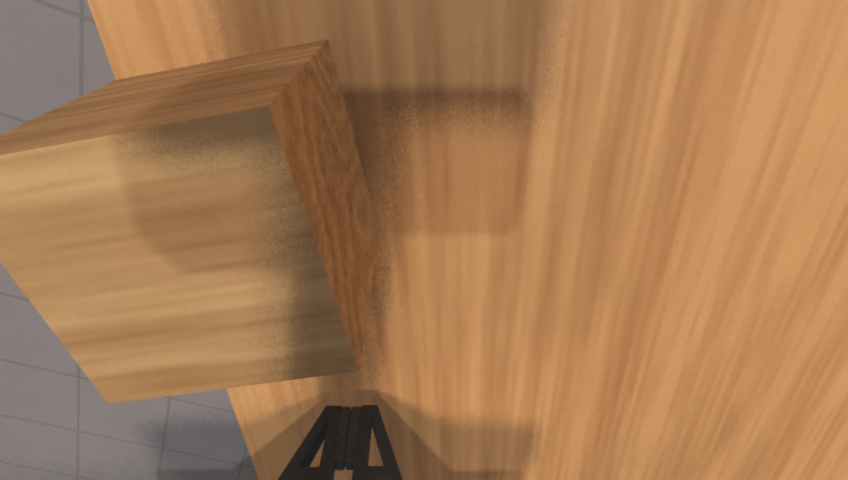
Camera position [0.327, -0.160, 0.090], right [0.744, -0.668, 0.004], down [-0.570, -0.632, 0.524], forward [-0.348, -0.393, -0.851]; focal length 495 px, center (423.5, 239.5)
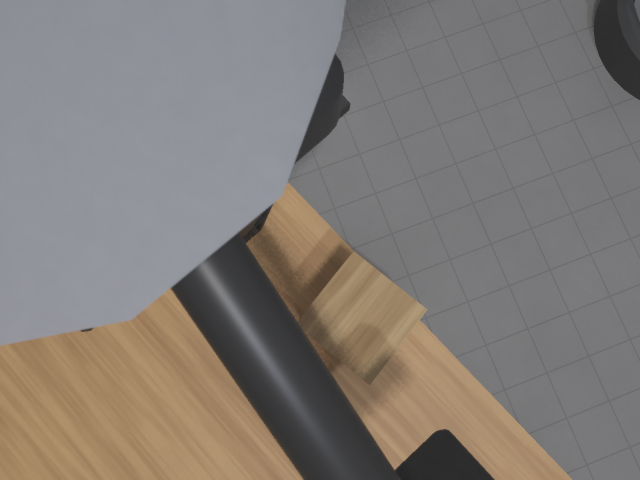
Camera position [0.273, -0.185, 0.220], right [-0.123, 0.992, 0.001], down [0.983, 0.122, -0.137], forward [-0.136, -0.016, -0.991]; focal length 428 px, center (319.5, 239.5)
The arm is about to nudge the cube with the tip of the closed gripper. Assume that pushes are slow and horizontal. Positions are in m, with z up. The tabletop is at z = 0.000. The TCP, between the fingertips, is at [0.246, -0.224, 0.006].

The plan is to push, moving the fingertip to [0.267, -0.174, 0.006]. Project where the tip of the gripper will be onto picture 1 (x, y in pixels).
[240, 237]

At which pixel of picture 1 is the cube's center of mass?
[224, 210]

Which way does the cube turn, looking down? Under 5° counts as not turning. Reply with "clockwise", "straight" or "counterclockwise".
clockwise

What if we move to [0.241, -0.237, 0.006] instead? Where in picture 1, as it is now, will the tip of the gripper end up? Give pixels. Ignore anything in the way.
[374, 442]

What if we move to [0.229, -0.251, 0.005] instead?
[380, 478]

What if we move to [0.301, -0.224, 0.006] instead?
[533, 293]
